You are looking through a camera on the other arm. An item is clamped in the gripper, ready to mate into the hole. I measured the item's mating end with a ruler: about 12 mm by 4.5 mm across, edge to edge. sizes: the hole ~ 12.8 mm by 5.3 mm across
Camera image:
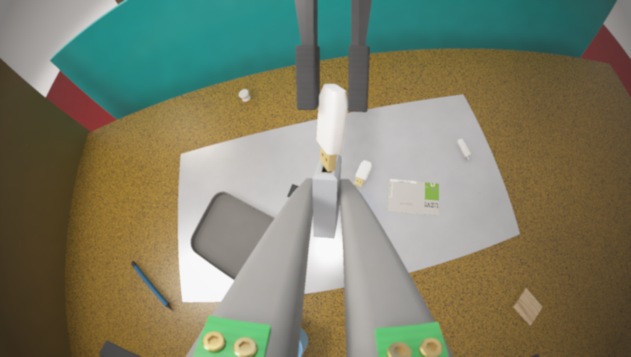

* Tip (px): (327, 165)
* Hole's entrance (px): (327, 167)
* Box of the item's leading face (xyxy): [319, 159, 335, 172]
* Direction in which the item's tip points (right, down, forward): [-0.05, 0.81, 0.58]
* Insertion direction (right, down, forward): [0.01, 0.90, 0.43]
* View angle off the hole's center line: 66°
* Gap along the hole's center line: 1.4 mm
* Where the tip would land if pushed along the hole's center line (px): (327, 167)
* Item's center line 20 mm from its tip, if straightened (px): (327, 130)

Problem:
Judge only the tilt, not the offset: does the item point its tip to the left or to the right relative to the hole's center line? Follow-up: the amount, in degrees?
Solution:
Left, 4°

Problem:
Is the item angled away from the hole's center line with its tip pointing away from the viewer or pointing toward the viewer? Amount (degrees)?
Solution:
Away, 10°

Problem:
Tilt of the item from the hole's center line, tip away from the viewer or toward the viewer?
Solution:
Away

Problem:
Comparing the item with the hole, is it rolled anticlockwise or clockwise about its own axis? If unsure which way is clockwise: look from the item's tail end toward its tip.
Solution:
Anticlockwise

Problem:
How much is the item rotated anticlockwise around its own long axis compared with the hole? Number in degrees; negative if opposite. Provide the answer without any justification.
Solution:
29

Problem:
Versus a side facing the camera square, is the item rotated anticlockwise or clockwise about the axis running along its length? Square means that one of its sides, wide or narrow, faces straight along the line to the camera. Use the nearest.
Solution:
Anticlockwise

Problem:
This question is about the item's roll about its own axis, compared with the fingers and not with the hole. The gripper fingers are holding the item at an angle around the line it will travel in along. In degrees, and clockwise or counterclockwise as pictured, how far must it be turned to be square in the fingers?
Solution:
29 degrees, clockwise

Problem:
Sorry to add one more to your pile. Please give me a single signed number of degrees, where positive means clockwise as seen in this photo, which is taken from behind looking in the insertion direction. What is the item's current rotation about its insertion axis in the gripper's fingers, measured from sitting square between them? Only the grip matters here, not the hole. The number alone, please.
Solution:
-29
